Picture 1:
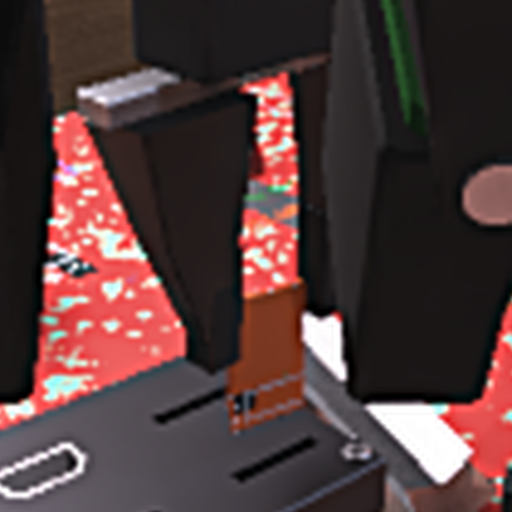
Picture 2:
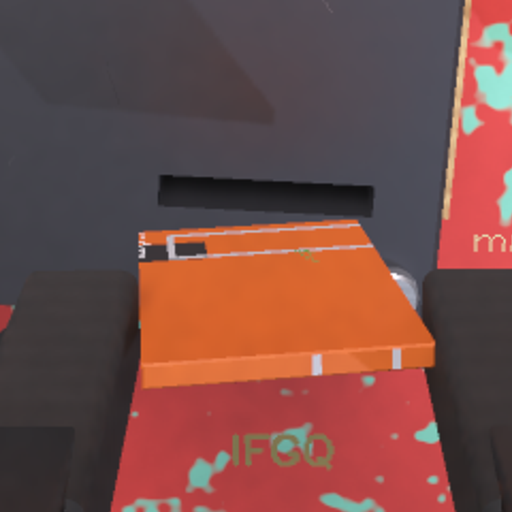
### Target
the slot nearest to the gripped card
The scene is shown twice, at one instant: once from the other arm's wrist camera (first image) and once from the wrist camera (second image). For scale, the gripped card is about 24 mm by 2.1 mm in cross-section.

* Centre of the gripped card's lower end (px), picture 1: [267, 418]
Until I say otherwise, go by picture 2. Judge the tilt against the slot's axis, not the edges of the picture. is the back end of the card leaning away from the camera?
no
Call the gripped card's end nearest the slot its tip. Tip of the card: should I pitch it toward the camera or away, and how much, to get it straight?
Toward, 10°
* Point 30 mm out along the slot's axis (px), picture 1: [278, 355]
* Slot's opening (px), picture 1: [276, 459]
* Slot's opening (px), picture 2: [265, 196]
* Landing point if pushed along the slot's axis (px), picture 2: [250, 184]
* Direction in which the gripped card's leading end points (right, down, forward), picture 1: [0.03, 0.95, 0.30]
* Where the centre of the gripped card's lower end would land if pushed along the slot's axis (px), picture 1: [266, 459]
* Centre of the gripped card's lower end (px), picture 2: [248, 234]
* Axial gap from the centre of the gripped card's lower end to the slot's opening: 12.2 mm
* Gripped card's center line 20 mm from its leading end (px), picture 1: [266, 339]
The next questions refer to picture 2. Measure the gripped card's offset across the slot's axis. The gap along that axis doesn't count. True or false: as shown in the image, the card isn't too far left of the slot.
False
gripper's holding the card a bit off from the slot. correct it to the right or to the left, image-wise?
to the right
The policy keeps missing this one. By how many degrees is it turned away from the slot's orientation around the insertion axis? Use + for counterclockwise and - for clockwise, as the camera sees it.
4°
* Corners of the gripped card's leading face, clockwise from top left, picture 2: [138, 231], [355, 218], [356, 237], [139, 250]
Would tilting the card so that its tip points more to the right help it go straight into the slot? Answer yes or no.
yes
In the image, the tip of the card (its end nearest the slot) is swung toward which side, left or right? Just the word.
left
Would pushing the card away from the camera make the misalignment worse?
No
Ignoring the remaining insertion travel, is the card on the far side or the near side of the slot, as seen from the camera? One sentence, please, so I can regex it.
It is on the near side.
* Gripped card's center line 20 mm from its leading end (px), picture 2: [272, 307]
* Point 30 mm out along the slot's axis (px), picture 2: [263, 343]
